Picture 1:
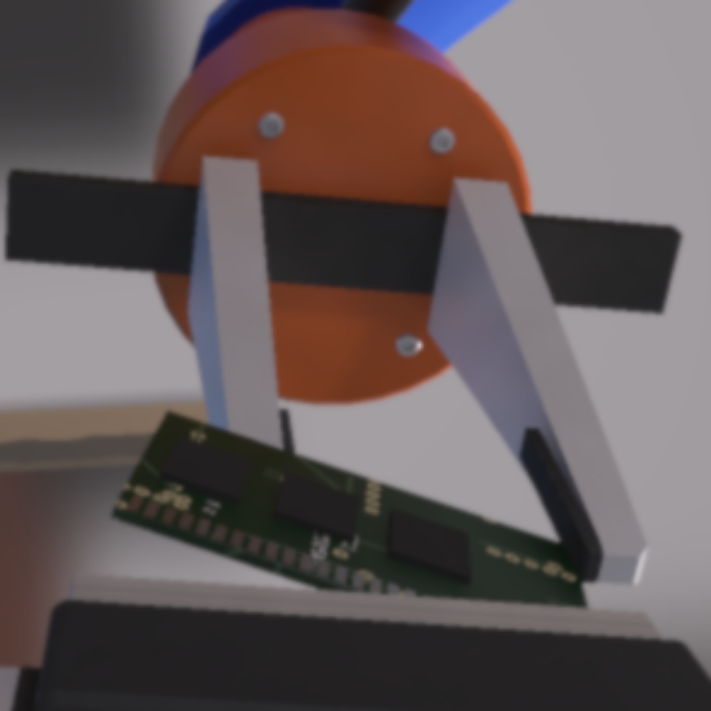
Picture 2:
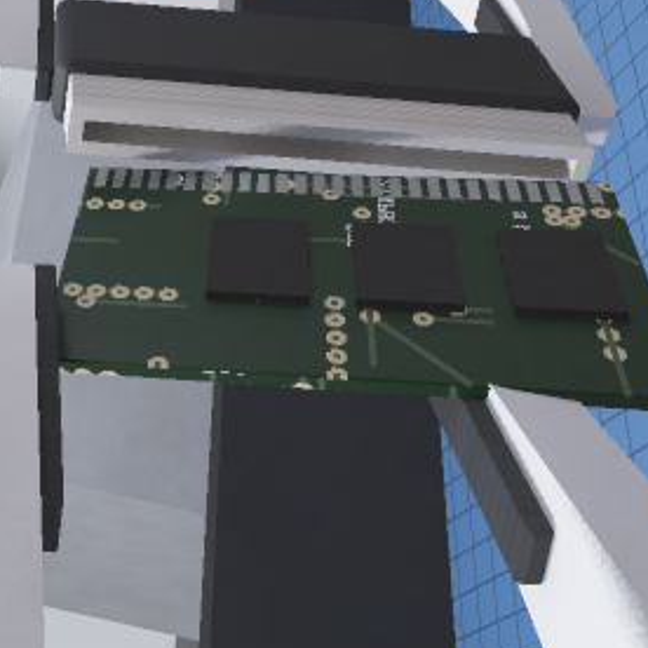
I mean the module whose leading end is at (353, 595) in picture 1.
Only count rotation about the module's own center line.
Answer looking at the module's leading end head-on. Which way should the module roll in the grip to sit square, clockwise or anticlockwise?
anticlockwise

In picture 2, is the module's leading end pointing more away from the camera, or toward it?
away

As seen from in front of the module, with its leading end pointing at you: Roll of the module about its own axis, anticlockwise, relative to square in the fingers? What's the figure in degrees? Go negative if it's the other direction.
-11

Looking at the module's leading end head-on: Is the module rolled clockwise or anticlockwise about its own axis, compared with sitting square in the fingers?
clockwise

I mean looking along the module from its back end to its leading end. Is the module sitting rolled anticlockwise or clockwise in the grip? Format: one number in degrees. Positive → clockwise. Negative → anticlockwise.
-11
